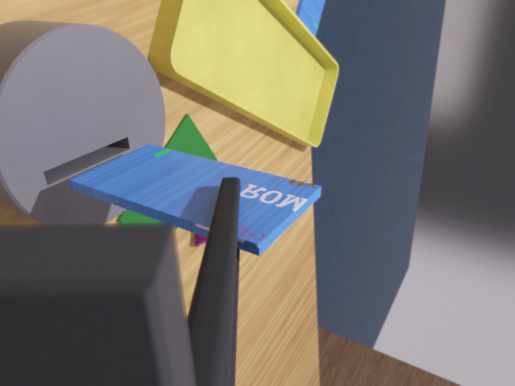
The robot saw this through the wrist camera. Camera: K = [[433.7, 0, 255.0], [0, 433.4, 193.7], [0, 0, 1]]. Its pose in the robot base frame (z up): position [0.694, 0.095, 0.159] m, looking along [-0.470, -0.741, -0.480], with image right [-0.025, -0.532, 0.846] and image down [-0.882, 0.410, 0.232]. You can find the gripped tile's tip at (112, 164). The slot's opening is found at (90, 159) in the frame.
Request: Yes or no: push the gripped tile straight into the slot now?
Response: Yes. It's lined up and straight, so guide it straight in.

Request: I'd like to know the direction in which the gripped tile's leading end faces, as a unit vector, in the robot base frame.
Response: [0.00, 0.00, -1.00]

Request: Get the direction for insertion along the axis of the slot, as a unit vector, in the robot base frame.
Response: [0.00, 0.00, -1.00]

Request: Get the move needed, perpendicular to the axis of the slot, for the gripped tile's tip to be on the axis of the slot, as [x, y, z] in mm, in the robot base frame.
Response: [0.0, 0.6, 0.0]

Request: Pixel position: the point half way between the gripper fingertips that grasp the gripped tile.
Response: (232, 192)

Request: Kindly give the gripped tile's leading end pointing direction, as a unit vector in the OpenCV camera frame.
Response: [-0.85, -0.23, 0.48]

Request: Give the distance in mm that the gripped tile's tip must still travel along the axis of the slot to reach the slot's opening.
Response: 13 mm

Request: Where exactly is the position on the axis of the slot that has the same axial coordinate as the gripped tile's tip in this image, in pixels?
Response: (111, 165)

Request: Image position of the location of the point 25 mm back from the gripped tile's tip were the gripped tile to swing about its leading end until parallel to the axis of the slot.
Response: (155, 177)

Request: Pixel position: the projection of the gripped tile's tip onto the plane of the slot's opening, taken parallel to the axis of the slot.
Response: (91, 158)
